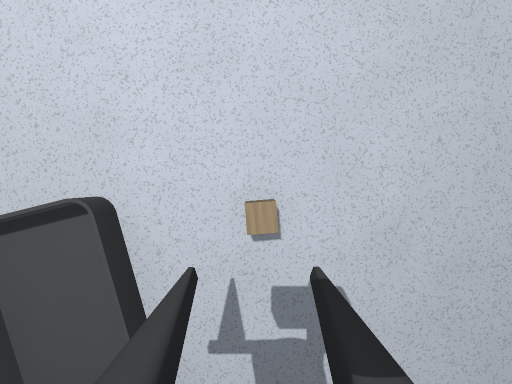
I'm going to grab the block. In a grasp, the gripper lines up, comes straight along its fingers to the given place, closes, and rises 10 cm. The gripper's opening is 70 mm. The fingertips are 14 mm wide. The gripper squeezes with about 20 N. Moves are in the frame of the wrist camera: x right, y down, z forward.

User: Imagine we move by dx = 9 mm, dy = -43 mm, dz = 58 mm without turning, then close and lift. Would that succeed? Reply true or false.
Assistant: true
